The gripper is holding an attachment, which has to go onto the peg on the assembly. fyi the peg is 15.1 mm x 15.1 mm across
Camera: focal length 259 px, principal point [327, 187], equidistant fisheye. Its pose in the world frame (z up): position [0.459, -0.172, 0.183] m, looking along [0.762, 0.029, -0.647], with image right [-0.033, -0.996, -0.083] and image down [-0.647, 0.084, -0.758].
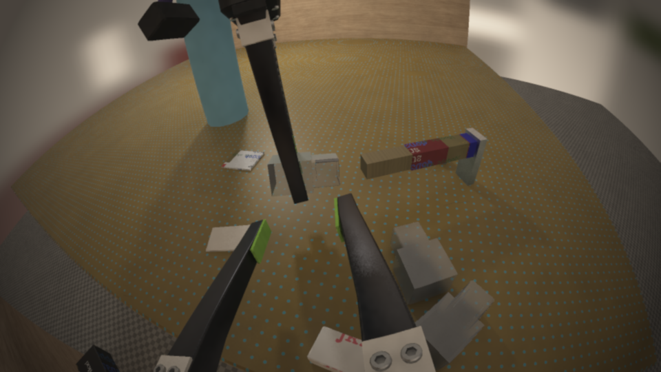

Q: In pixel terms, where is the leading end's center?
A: [337, 168]
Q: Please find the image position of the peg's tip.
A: [363, 166]
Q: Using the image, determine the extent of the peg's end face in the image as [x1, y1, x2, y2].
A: [360, 154, 367, 179]
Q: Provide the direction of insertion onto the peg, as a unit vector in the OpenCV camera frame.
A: [0.97, -0.22, 0.13]
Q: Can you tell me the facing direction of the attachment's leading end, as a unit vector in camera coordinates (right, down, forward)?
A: [0.99, -0.09, 0.05]
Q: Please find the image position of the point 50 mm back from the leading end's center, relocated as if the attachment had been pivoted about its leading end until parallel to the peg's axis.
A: [275, 182]
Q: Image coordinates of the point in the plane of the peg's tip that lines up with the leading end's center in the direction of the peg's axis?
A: [363, 163]
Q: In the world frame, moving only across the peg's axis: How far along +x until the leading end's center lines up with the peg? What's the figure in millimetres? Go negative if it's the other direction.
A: 0.1
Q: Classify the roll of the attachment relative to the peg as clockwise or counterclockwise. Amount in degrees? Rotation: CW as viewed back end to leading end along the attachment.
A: Counterclockwise, 21°
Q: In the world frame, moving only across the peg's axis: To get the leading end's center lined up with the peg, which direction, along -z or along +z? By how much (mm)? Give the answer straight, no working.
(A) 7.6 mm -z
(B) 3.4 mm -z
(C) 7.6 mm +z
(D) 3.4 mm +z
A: B
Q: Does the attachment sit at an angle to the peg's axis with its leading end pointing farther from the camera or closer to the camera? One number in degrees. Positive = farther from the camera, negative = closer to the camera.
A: -5
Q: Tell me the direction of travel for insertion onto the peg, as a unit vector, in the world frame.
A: [0.21, -0.98, 0.00]
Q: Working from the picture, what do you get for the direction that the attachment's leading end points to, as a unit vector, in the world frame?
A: [0.06, -1.00, -0.05]
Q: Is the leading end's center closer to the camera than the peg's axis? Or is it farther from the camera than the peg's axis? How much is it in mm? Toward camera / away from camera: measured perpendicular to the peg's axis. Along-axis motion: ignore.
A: Unclear from this view: somewhere between 12.0 mm closer and 0.0 mm. A closer look or another angle would help.
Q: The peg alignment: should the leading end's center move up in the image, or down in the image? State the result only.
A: Down
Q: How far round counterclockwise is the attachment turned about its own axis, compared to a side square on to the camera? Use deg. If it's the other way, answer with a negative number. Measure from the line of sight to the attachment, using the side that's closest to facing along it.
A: -16
